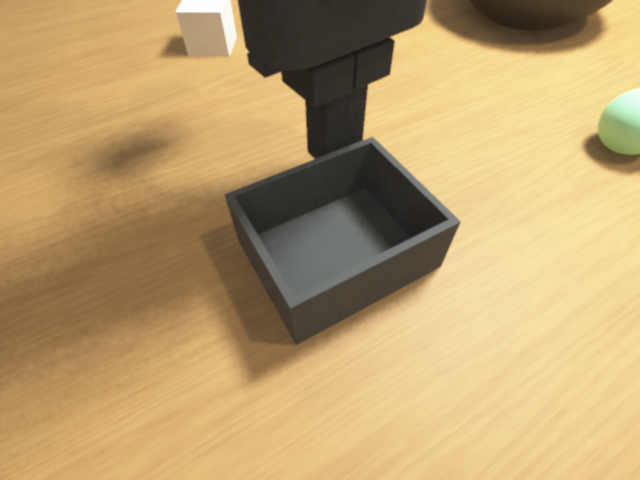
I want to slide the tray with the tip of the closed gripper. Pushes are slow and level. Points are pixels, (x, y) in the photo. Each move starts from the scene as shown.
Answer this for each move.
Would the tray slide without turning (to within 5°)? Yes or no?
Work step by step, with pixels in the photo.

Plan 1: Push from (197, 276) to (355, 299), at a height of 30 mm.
Center of mass: (337, 237)
Looking along the push, its line passes 45 mm right of the center of mass.
Pushing on the right turns it counterclockwise.
Answer: No

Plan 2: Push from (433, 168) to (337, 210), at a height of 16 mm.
Center of mass: (337, 237)
Looking along the push, its line passes 16 mm right of the center of mass.
Pushing on the right turns it counterclockwise.
Answer: No

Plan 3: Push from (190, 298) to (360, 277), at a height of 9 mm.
Center of mass: (337, 237)
Looking along the push, its line passes 24 mm right of the center of mass.
Pushing on the right turns it counterclockwise.
Answer: No
